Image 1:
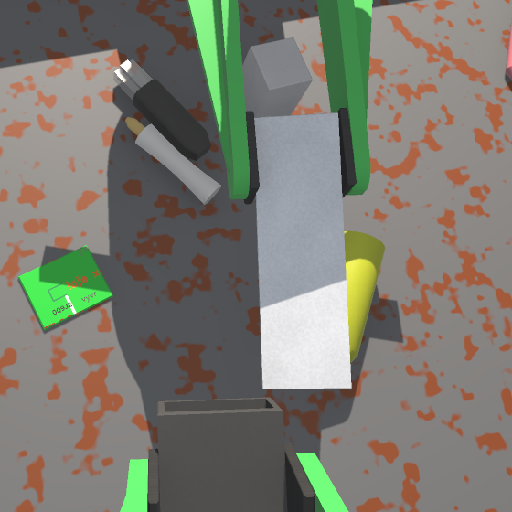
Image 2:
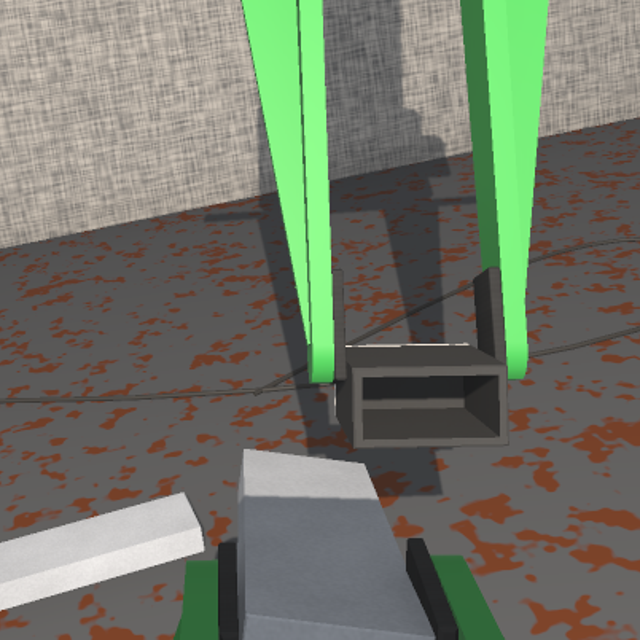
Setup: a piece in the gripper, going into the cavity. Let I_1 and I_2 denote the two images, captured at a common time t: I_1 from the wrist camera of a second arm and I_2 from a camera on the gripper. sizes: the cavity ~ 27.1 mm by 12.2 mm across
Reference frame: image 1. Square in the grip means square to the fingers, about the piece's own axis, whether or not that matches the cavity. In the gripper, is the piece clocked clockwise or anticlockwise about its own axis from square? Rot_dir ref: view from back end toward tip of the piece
clockwise
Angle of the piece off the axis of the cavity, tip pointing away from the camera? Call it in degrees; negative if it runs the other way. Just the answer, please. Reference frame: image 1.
-3
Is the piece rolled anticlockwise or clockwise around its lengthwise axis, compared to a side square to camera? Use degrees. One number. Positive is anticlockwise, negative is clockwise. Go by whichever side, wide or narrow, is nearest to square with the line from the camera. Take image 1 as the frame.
5
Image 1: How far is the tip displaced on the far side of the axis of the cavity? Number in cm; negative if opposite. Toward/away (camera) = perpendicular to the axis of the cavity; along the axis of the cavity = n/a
1.70
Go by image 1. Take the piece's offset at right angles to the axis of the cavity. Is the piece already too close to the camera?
No
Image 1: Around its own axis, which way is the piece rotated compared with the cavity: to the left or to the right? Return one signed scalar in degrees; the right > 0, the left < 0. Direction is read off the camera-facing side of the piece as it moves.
-8
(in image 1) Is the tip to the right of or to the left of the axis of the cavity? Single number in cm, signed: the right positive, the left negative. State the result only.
2.35
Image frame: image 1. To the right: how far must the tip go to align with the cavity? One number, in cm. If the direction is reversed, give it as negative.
-2.35
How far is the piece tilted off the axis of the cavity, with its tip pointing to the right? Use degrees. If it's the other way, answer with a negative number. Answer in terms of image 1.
0
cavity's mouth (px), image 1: (217, 404)
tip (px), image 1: (305, 387)
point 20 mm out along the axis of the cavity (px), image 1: (214, 326)
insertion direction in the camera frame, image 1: [0.03, 1.00, -0.05]
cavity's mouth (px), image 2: (431, 407)
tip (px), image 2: (300, 477)
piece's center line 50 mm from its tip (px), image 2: (320, 577)
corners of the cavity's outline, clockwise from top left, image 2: (361, 377), (498, 374), (500, 437), (362, 439)
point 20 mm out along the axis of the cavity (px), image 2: (452, 427)
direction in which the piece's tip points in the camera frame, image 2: [-0.01, -0.02, 1.00]
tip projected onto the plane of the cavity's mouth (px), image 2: (300, 476)
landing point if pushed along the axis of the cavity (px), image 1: (305, 392)
